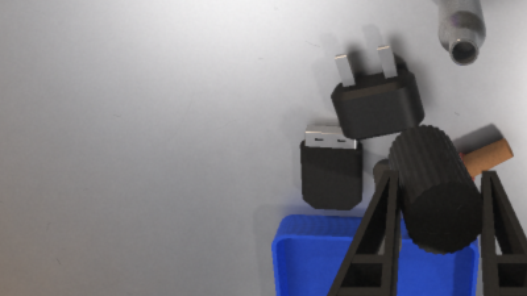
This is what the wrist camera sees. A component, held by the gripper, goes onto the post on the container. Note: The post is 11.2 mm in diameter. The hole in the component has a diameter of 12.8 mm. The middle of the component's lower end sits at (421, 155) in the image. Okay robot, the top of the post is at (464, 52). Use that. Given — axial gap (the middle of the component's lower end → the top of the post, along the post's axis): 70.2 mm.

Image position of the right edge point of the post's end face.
(478, 52)

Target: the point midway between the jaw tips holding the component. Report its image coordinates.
(440, 190)

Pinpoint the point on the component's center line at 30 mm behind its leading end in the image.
(445, 214)

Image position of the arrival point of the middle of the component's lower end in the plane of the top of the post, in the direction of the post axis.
(426, 55)

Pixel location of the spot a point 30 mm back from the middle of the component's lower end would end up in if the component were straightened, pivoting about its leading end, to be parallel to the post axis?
(417, 229)

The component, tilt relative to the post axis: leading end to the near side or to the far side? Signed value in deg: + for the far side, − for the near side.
6

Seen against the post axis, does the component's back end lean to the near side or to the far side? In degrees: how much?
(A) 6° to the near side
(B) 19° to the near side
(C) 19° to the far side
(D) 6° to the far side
A

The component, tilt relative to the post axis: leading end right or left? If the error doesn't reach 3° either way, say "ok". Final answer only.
Left

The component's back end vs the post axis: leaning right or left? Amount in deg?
Right, 12°

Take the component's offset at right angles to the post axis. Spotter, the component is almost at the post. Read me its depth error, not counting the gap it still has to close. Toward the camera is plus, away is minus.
-1.0 mm

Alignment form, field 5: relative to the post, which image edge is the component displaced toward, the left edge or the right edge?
Left edge

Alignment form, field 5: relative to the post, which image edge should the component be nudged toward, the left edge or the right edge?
Right edge
